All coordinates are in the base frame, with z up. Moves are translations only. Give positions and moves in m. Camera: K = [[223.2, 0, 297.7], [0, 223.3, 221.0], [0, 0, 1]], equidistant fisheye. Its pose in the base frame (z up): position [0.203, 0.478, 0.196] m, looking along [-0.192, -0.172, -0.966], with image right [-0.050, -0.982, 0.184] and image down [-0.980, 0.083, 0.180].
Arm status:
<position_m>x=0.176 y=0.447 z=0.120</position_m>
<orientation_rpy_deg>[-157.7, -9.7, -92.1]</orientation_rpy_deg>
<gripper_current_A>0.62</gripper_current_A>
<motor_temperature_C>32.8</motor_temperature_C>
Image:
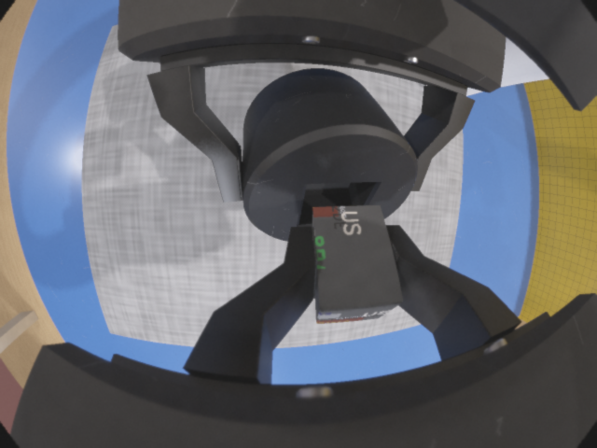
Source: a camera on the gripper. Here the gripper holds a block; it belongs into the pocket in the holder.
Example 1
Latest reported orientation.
[-157.7, -9.7, -92.1]
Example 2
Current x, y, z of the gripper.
x=0.176 y=0.447 z=0.120
